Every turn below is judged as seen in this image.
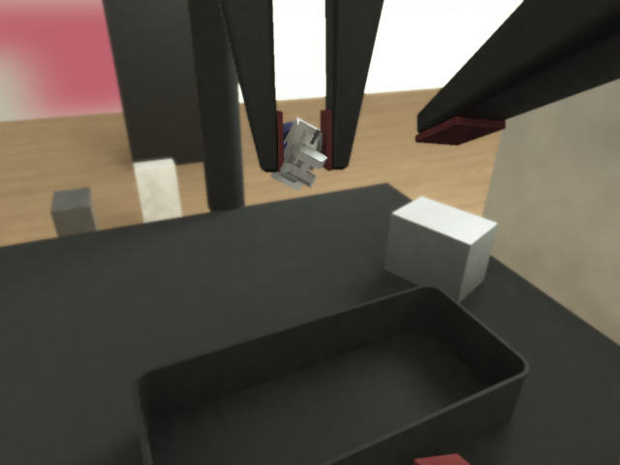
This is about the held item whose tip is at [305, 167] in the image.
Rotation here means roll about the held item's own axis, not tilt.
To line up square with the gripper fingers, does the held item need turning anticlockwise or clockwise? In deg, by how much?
29° anticlockwise

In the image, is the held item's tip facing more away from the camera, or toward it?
toward
